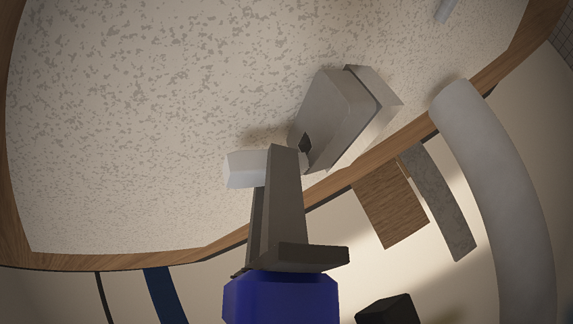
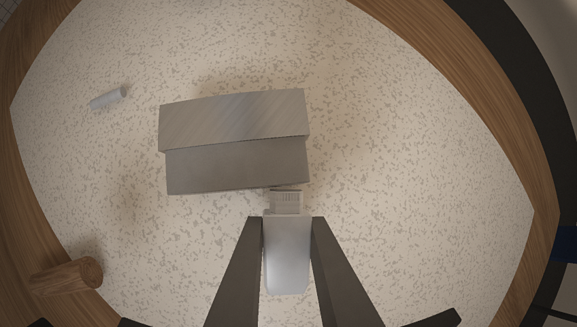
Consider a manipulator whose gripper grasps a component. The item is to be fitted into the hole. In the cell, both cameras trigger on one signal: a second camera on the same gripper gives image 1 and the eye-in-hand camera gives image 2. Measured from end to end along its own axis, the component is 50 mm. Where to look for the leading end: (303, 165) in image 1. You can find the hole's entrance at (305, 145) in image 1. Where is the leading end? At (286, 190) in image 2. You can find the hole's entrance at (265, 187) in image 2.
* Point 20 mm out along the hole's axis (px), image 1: (276, 151)
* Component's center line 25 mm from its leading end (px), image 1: (267, 168)
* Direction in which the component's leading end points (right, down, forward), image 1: [0.88, -0.06, 0.47]
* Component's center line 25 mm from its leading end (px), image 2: (285, 243)
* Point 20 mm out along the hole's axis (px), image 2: (270, 228)
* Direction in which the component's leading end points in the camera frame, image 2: [0.01, -1.00, 0.01]
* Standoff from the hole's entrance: 2.4 mm
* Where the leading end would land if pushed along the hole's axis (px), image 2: (285, 184)
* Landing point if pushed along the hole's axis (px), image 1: (306, 164)
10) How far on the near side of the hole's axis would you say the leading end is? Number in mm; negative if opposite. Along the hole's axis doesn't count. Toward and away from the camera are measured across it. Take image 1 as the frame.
-4.4
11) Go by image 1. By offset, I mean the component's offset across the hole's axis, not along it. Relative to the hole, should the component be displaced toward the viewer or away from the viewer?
Toward the viewer
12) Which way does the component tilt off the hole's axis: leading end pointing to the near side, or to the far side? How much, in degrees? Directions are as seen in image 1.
3 degrees to the far side
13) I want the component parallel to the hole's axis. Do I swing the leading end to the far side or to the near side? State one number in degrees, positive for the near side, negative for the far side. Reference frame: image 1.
3
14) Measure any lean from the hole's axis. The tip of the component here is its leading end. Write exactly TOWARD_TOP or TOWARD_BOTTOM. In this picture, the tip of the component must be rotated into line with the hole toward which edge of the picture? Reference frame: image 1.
TOWARD_TOP
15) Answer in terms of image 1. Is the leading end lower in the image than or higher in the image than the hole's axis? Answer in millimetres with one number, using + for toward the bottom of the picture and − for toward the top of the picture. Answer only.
12.0
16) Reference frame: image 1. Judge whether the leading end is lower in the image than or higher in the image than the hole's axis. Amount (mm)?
12.0 mm lower
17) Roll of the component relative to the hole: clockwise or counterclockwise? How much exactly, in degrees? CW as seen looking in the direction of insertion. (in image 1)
1 degree clockwise
